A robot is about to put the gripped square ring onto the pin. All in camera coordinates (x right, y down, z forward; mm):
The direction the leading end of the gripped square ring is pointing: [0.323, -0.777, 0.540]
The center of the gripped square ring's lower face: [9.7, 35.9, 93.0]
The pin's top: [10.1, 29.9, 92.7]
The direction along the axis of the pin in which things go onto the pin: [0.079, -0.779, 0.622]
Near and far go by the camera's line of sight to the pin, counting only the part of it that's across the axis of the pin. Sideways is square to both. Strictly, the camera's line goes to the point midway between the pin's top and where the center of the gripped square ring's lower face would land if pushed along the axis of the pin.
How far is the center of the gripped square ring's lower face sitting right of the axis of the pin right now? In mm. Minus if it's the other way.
-0.4
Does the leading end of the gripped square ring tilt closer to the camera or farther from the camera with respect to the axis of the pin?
closer
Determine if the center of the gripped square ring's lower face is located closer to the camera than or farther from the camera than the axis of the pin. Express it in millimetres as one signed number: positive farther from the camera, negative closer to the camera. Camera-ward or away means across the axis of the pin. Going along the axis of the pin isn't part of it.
4.0
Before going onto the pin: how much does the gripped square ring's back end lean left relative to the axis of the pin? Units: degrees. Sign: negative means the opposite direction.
15
